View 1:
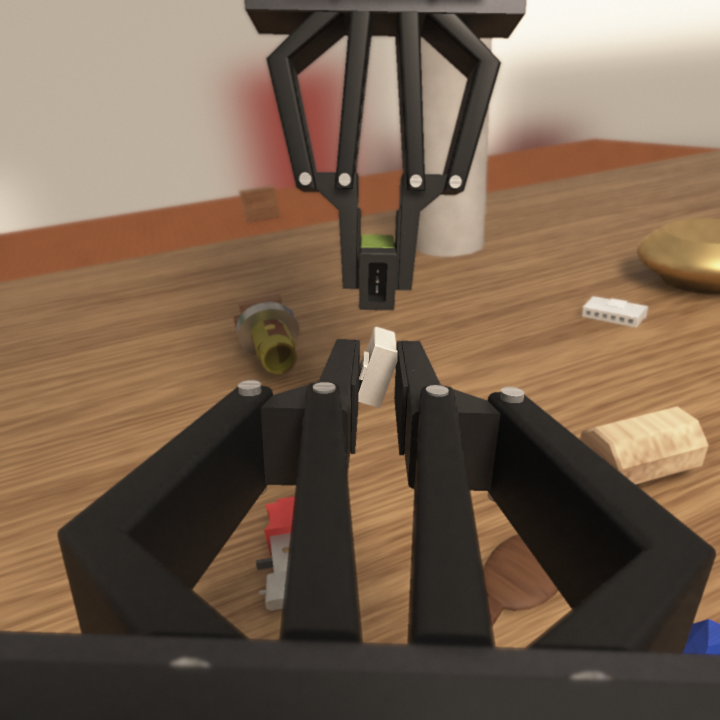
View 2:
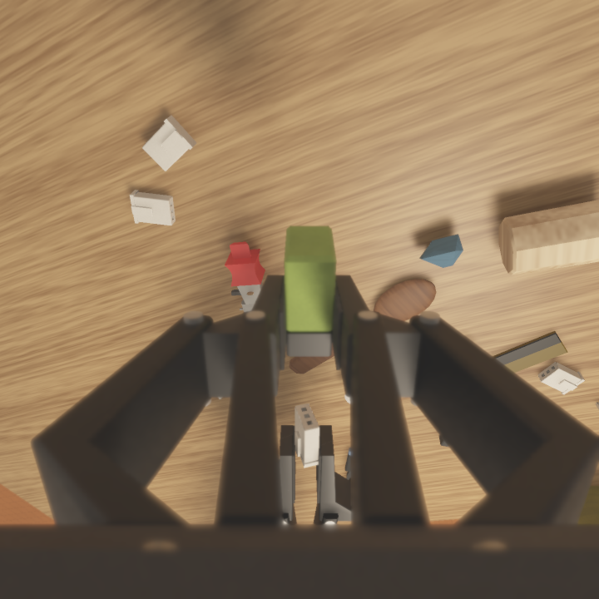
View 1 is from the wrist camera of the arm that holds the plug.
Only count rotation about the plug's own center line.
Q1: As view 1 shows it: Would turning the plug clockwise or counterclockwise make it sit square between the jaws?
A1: Counterclockwise

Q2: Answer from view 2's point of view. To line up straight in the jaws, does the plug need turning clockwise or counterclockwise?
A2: Clockwise
